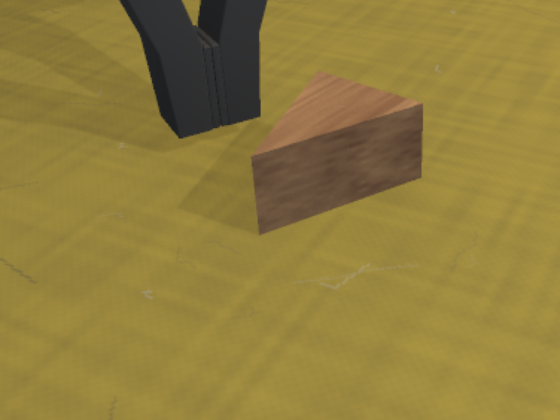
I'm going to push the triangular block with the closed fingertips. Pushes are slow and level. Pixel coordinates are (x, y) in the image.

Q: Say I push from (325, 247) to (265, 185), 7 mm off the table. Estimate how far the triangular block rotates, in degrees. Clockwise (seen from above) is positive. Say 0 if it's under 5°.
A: 36
